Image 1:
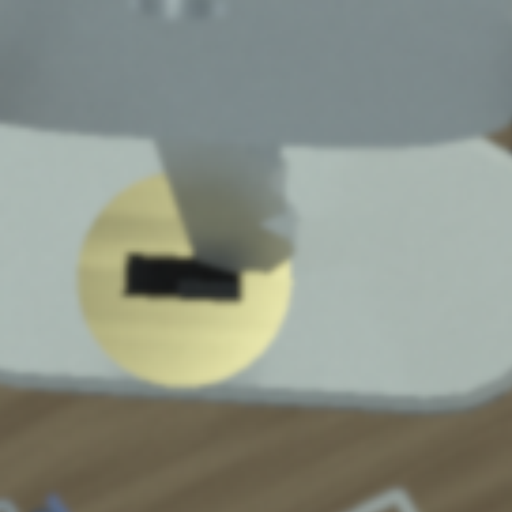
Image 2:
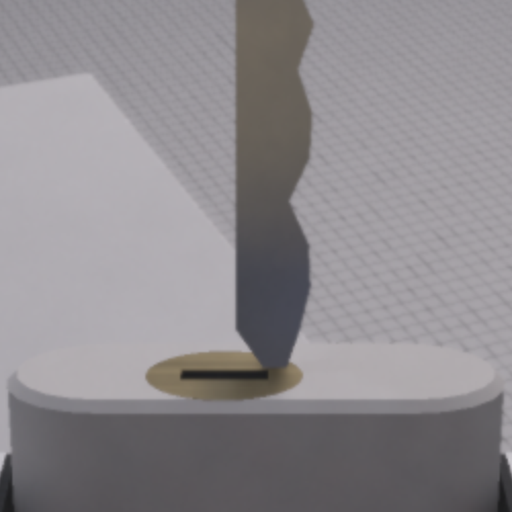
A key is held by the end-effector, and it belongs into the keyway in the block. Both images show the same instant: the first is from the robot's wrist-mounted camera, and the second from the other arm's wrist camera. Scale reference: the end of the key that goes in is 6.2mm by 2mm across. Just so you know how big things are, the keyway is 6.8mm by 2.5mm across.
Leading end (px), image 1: x=253, y=256
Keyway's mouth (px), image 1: x=183, y=277
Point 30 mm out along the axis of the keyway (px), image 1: x=125, y=246
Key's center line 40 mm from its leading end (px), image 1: x=205, y=66
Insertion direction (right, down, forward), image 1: [0.05, 0.15, 0.99]
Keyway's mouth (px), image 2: x=224, y=375
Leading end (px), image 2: x=274, y=365
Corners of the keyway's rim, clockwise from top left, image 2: x=181, y=370, x=267, y=370, x=268, y=380, x=179, y=380
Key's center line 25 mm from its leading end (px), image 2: x=277, y=37
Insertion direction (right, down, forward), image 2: [0.00, 0.94, 0.34]
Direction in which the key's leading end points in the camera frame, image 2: [0.00, 0.98, 0.19]
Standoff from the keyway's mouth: 0.3 mm
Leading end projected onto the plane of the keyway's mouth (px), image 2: x=274, y=369
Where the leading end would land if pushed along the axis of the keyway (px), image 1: x=254, y=256
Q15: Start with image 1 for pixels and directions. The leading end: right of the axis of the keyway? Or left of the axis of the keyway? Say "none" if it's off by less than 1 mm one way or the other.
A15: Right
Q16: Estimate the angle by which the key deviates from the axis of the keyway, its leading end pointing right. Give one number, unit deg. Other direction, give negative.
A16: -0.8
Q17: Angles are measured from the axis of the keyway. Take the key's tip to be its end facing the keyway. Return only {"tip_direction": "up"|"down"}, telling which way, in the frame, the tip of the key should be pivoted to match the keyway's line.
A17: {"tip_direction": "up"}
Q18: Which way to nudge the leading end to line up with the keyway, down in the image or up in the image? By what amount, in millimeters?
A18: Down, 1.2 mm
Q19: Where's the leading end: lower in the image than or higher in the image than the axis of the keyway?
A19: Higher
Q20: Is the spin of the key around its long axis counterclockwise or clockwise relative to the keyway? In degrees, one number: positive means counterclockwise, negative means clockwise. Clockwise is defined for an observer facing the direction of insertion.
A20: 0.1
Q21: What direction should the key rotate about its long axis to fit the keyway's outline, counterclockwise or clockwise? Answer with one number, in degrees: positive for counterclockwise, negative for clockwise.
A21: -0.1
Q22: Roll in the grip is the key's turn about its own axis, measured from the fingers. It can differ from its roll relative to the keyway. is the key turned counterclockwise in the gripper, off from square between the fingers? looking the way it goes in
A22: no
